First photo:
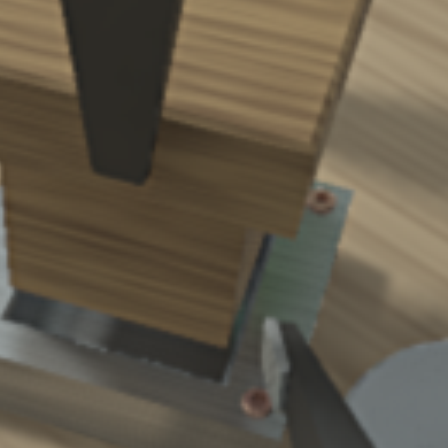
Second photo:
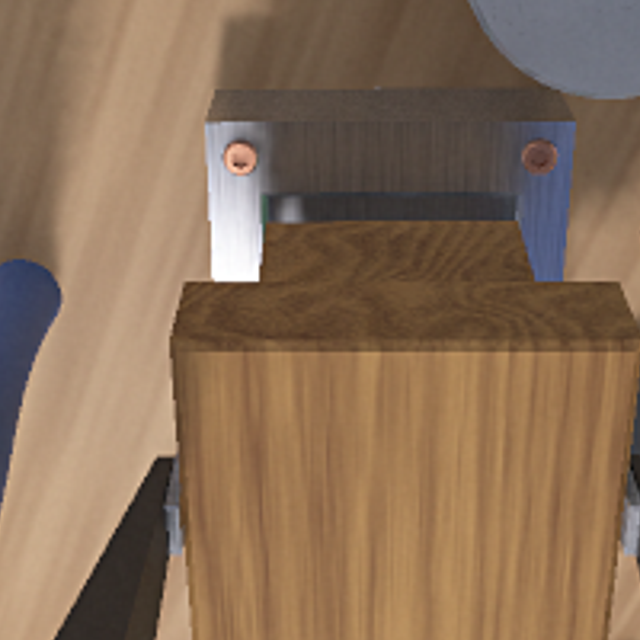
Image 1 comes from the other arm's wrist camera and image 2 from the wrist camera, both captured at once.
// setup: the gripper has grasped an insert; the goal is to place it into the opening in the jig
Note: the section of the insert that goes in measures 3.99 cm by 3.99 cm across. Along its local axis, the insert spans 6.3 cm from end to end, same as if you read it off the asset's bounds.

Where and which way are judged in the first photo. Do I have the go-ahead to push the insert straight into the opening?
Yes. It's lined up and straight, so push it straight in.
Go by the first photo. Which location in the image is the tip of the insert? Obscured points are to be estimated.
(149, 235)
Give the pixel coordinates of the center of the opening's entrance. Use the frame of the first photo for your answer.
(147, 261)
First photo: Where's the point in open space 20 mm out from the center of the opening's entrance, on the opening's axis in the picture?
(152, 193)
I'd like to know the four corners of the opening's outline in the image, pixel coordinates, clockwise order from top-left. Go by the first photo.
(80, 156), (279, 209), (222, 379), (7, 316)
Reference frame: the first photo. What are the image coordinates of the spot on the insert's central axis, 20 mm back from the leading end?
(154, 163)
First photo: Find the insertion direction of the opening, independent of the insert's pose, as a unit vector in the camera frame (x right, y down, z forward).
[0.01, 0.54, 0.84]
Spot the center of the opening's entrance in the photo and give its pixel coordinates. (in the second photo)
(390, 313)
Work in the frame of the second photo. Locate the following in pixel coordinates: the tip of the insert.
(390, 333)
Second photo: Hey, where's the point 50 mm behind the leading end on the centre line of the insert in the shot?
(399, 489)
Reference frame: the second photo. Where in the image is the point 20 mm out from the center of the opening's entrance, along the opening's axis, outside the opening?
(394, 365)
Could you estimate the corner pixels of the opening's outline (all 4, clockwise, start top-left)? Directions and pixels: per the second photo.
(266, 198), (517, 198), (503, 419), (274, 419)
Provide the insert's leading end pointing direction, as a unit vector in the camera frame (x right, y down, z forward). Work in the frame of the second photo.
[0.00, -0.52, 0.86]
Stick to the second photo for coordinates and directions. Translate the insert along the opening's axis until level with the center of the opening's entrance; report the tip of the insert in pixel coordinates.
(389, 314)
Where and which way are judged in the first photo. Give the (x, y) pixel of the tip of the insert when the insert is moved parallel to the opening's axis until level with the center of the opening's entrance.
(147, 260)
